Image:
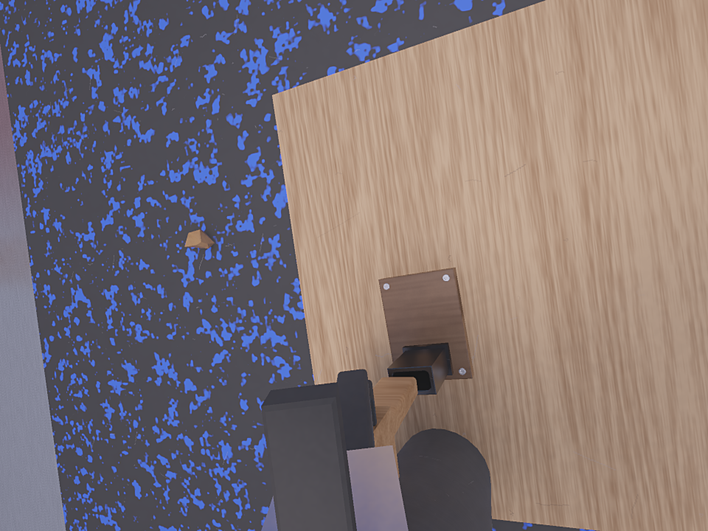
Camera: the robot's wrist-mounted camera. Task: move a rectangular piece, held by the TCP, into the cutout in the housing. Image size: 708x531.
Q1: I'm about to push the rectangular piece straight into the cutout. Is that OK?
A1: No. Tilt the rectangular piece's tail end 2 degrees to the left, pivoting on its tip. Turn it 3 degrees anticlockwise, as seen from its tail end. Shift the rectangular piece 6 mm to the right and 2 mm toward the top of the picture. Then slide it straight in.

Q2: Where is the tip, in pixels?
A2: (398, 386)

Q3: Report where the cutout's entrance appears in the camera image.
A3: (411, 381)

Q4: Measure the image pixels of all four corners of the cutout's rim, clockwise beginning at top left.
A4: (391, 372), (427, 370), (431, 390), (395, 391)

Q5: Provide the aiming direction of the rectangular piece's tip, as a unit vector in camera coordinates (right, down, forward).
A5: [0.35, -0.07, 0.93]

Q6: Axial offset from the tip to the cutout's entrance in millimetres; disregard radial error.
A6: 4 mm

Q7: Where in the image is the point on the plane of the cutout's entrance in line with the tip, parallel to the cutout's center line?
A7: (400, 384)
